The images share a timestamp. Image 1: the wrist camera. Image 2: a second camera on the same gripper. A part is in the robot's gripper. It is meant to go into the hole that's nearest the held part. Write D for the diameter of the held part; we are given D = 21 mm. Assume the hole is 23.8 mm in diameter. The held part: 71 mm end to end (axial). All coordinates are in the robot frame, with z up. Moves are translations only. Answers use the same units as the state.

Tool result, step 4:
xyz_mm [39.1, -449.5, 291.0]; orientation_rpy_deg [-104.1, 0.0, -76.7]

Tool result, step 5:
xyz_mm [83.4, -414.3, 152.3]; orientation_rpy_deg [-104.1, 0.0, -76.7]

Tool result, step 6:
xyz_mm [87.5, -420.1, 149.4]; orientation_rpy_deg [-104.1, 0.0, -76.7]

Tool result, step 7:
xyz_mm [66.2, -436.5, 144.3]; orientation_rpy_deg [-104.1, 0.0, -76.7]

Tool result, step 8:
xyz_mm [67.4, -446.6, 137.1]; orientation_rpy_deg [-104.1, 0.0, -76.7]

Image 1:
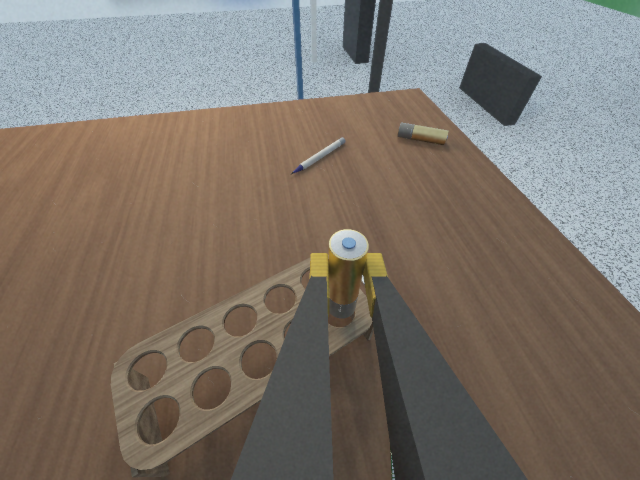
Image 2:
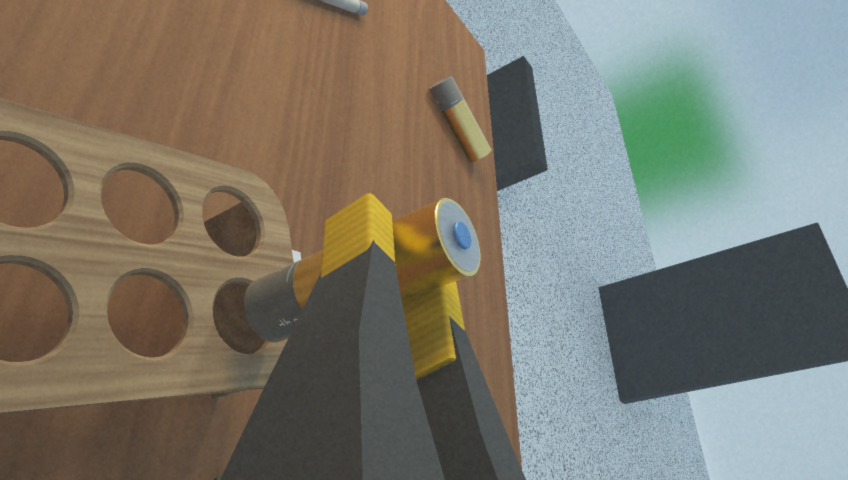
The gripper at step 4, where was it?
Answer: [39.1, -449.5, 291.0]

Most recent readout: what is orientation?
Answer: [-104.1, 0.0, -76.7]

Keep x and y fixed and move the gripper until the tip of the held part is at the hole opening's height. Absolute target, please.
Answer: [67.4, -446.6, 127.3]
